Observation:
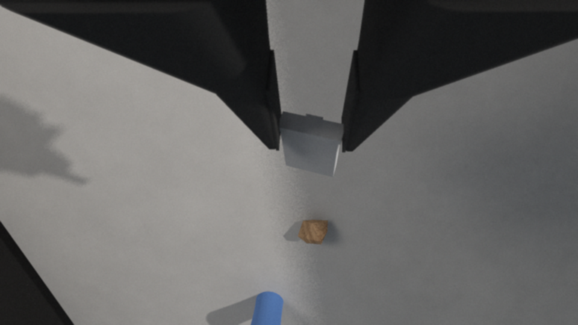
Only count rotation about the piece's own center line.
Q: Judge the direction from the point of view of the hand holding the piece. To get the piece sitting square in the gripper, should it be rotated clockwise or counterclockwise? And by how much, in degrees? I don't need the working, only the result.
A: 14 degrees counterclockwise
